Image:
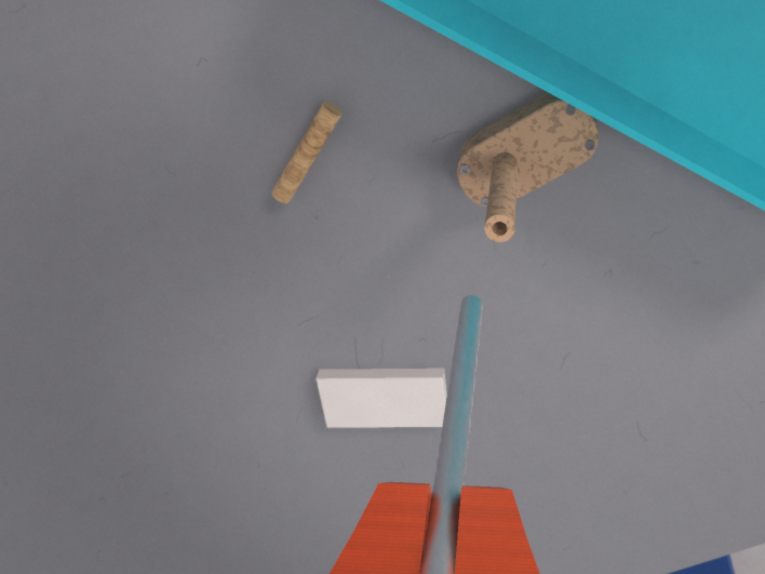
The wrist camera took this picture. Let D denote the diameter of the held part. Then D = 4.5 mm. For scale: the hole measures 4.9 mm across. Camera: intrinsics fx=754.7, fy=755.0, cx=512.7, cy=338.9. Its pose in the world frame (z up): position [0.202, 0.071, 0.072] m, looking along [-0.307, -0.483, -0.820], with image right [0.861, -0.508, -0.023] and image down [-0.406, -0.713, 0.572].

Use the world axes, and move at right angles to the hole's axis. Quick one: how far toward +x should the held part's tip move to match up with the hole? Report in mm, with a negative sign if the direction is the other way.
-12

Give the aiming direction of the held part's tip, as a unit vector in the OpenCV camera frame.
[0.02, -0.57, 0.82]

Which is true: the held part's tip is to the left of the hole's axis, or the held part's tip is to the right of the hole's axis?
Left

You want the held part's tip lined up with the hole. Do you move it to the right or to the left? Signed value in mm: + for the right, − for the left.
+5

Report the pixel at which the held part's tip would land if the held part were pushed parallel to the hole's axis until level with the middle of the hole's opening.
[491, 148]

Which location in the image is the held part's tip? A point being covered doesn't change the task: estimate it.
[471, 304]

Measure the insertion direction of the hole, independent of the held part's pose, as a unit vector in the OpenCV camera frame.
[0.02, -0.57, 0.82]

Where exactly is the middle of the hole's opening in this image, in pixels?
[499, 228]

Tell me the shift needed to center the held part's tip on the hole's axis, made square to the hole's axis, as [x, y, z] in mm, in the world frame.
[-11.6, -23.8, 0.0]

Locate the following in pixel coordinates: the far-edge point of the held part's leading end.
[471, 314]

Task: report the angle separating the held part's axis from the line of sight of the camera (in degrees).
33°

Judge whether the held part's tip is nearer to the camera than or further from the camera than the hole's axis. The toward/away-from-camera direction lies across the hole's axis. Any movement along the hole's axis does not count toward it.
Nearer

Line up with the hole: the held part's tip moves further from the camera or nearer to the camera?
Further

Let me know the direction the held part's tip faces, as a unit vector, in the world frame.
[0.00, 0.00, -1.00]

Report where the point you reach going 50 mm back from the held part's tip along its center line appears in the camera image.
[448, 484]

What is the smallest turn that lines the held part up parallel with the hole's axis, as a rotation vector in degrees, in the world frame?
[0, 0, 0]
